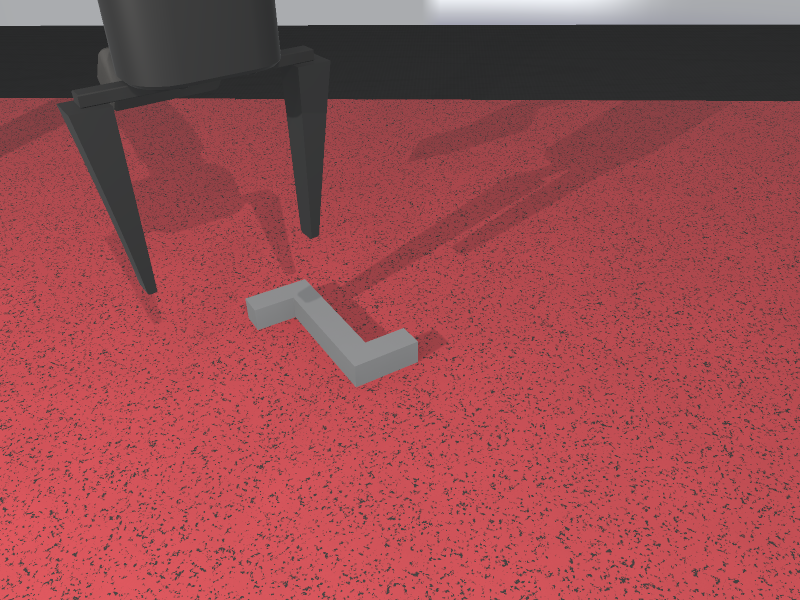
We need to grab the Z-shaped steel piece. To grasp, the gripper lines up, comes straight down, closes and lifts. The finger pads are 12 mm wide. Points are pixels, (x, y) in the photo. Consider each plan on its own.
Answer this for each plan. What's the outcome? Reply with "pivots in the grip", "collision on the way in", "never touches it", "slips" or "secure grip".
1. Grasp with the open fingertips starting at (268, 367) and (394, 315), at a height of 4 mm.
secure grip
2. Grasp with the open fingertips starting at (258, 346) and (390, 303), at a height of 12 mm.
secure grip
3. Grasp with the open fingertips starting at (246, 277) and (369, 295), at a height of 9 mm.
slips
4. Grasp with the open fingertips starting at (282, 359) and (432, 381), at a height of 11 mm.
slips
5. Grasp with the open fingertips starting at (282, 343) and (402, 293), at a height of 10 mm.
secure grip
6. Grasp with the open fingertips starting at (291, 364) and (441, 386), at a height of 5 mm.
slips
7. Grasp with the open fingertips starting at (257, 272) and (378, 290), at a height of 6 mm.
never touches it
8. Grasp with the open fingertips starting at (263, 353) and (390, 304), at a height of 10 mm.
secure grip
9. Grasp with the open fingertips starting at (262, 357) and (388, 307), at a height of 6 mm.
secure grip
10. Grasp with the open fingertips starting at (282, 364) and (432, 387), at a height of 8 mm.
slips
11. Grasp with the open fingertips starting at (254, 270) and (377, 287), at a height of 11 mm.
never touches it
